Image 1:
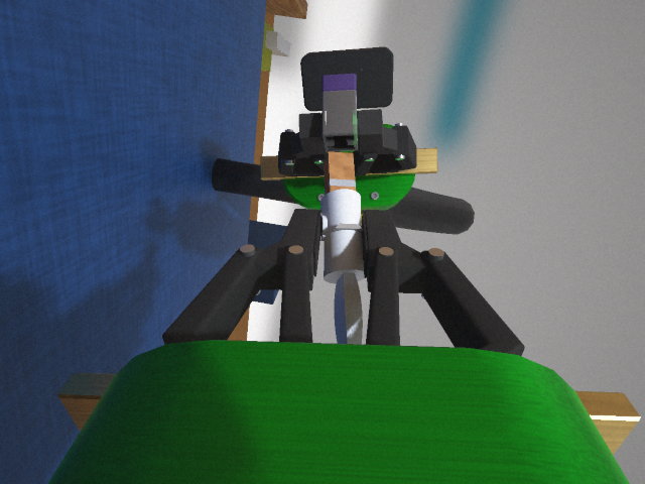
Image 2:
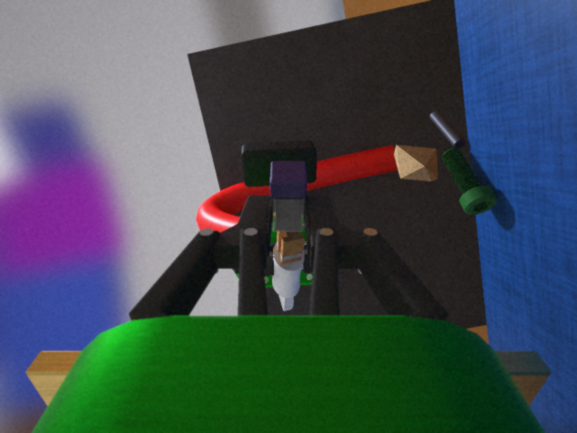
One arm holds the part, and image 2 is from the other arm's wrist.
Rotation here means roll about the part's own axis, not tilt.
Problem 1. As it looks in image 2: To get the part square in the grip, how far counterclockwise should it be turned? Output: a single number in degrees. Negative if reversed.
-13

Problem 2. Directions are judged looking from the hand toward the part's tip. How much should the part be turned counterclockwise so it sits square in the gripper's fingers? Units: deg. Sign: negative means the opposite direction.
13

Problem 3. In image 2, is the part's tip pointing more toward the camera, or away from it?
Toward

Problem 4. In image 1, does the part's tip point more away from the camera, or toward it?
Away

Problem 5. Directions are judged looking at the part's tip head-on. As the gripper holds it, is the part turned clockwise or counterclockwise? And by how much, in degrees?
Counterclockwise, 13°
